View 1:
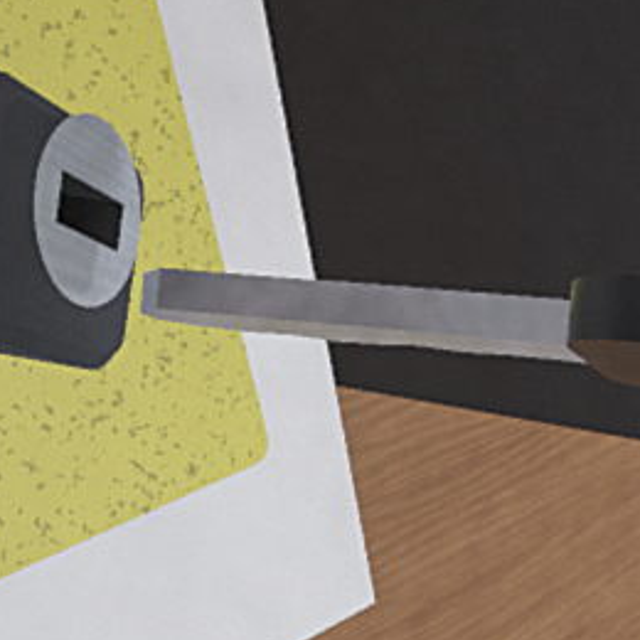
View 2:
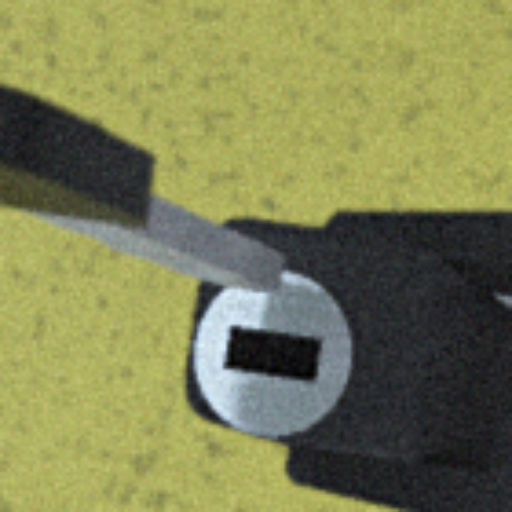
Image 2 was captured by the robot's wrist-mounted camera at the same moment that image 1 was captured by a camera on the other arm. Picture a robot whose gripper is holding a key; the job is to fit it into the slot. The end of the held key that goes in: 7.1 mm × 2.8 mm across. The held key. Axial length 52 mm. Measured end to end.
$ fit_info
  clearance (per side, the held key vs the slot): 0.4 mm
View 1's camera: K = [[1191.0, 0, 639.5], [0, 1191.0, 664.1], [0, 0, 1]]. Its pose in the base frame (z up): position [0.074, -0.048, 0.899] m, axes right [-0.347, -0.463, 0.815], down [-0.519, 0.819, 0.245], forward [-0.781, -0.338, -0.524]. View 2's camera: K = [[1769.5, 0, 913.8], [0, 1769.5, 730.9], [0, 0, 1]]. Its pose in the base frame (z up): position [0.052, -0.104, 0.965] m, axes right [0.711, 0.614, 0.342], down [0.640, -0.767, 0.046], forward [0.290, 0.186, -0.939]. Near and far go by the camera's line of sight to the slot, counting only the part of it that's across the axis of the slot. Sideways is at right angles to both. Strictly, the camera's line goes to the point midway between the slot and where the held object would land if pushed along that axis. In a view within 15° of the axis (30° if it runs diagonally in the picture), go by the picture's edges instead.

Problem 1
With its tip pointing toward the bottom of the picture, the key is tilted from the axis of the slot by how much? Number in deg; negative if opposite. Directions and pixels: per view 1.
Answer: 4

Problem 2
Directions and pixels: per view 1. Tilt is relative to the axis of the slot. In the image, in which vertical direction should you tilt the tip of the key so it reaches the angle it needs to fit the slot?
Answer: Up

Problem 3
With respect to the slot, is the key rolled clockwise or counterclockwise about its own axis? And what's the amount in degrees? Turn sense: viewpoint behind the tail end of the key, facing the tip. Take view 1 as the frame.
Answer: 0°

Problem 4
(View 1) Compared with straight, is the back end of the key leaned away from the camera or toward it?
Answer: Toward the camera

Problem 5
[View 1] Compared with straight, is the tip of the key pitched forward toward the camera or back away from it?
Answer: The tip is pitched back away from the camera.

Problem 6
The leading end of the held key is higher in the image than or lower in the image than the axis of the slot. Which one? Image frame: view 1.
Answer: Lower

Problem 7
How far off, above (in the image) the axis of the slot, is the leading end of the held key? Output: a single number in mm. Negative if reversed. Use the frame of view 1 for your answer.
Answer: -5.1

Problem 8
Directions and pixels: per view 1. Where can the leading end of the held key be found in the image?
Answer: [150, 297]

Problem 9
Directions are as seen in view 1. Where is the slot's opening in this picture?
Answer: [90, 212]

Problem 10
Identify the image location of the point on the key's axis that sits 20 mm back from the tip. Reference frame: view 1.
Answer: [410, 319]

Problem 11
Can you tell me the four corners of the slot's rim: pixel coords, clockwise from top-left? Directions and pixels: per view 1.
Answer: [61, 169], [123, 204], [117, 252], [54, 221]

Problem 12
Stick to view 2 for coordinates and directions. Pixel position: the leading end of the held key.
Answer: [251, 272]

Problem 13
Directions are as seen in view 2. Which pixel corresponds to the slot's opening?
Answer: [273, 353]

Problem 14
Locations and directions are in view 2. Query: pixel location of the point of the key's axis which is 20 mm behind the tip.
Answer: [126, 220]

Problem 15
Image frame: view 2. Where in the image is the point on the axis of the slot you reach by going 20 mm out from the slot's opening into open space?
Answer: [133, 295]

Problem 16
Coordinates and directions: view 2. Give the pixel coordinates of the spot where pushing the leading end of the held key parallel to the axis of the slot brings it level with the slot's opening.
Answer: [285, 289]

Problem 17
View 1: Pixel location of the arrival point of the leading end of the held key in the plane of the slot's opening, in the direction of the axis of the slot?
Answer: [79, 284]

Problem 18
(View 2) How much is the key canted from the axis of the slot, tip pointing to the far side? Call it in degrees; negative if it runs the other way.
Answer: 6
